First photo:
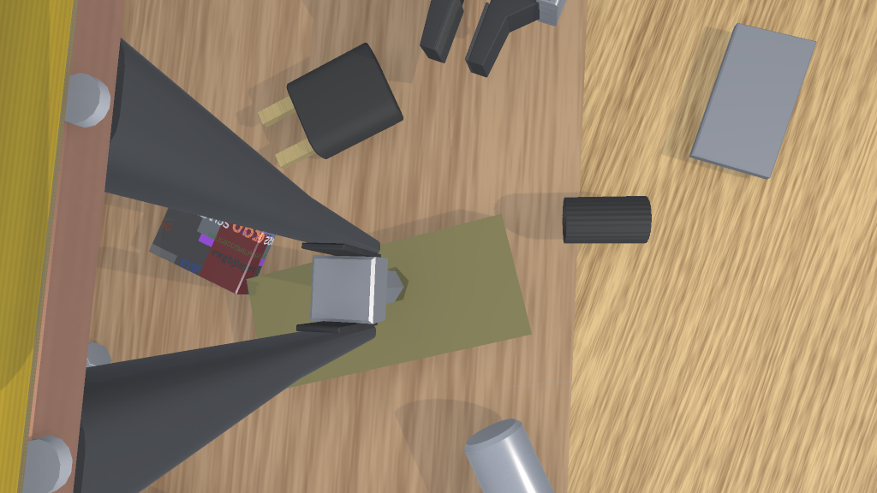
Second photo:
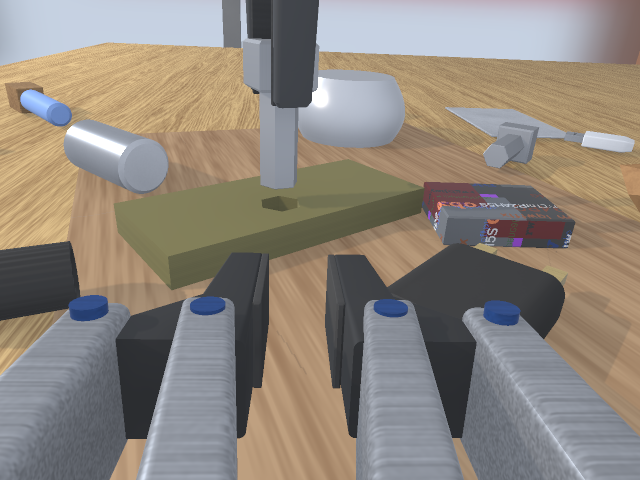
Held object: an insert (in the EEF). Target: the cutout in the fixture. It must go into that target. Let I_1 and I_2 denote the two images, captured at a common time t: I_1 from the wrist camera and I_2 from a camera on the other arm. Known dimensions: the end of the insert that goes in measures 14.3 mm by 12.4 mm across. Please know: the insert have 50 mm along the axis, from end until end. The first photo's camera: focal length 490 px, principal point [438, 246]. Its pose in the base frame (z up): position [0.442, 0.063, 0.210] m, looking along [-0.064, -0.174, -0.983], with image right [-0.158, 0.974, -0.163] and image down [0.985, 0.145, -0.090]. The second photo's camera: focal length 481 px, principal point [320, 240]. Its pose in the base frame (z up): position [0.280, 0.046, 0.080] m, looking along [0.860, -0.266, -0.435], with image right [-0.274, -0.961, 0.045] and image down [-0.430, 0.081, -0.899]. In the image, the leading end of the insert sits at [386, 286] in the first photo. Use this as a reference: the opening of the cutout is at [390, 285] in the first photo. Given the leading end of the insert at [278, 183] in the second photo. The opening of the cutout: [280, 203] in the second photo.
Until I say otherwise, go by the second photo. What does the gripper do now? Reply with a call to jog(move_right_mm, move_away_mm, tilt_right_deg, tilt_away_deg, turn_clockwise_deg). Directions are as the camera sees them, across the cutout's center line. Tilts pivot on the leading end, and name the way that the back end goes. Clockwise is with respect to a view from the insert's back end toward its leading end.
jog(0.7, -0.2, 0, -2, -15)

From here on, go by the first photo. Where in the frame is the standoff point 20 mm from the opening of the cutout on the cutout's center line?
[376, 284]

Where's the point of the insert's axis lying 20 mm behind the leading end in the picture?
[371, 287]

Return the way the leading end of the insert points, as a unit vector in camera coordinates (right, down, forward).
[0.17, 0.06, 0.98]

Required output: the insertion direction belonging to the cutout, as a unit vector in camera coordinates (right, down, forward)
[0.16, 0.09, 0.98]

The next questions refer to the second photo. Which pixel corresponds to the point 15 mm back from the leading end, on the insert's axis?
[279, 144]

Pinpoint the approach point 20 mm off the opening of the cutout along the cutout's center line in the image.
[281, 152]

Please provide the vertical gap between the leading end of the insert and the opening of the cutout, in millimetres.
8 mm

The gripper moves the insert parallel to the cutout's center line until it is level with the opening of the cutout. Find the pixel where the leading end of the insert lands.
[278, 203]

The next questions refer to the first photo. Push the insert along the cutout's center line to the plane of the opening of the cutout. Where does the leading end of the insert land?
[391, 286]
